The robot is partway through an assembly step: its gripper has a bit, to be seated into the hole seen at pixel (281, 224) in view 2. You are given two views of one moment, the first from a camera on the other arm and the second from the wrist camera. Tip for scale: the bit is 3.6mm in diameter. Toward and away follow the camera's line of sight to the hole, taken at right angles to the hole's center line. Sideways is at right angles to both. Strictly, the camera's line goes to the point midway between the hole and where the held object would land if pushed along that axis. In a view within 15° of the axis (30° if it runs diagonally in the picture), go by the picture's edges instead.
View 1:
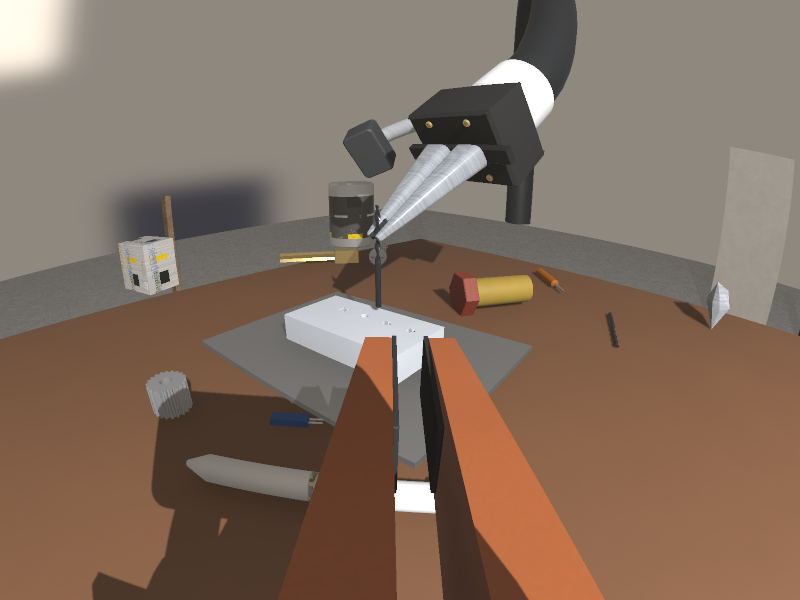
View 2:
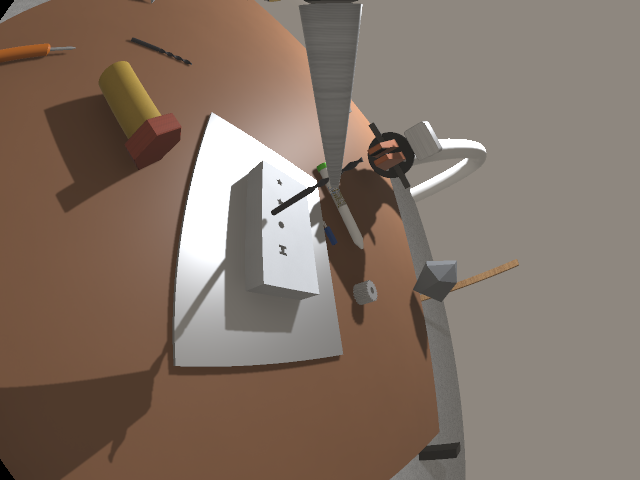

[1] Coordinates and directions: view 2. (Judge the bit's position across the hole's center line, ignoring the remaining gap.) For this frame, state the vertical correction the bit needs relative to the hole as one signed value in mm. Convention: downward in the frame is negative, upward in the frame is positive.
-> -8.9 mm

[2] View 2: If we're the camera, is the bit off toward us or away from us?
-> toward us

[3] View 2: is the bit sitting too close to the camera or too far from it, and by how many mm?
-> too close to the camera, 5.9 mm

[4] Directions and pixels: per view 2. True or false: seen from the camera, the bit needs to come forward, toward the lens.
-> False
